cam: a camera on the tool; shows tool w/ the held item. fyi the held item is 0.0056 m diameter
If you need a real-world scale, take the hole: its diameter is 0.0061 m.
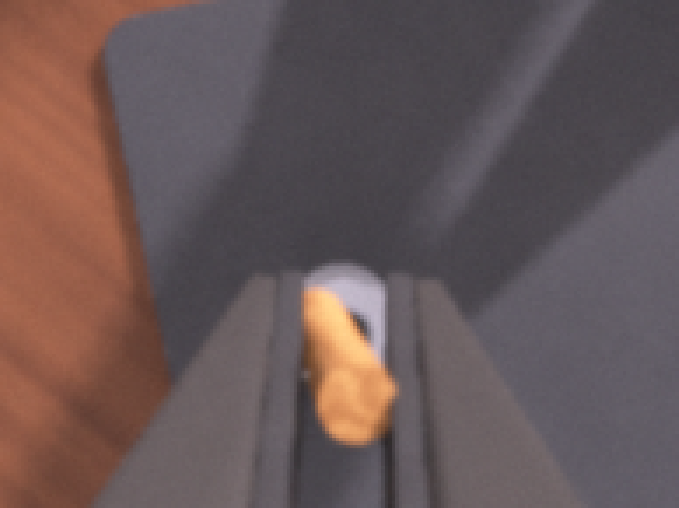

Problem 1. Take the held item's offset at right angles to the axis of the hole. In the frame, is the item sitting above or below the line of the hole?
Above

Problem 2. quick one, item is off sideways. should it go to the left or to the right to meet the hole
to the right

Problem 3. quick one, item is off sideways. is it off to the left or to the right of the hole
to the left

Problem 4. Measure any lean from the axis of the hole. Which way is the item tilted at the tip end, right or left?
Left

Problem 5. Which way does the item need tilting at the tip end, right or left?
Right

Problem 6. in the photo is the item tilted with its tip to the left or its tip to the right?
left
